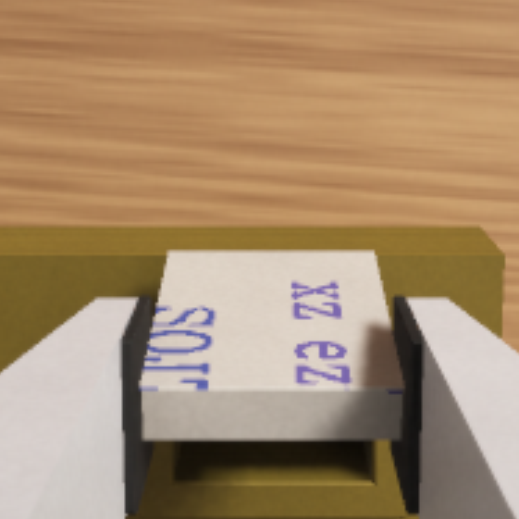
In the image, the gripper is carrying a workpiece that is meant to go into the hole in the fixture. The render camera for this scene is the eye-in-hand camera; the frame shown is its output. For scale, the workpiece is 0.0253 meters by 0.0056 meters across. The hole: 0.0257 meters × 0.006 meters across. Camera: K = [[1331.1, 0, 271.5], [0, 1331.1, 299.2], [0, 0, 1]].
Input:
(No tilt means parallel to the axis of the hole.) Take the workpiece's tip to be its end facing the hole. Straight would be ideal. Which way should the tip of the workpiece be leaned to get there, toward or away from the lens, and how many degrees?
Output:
Away from the lens, 8°
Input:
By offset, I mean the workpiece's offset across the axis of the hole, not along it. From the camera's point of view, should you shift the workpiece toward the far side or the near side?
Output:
The far side
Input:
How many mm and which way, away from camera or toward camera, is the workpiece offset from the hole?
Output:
25.2 mm toward the camera.
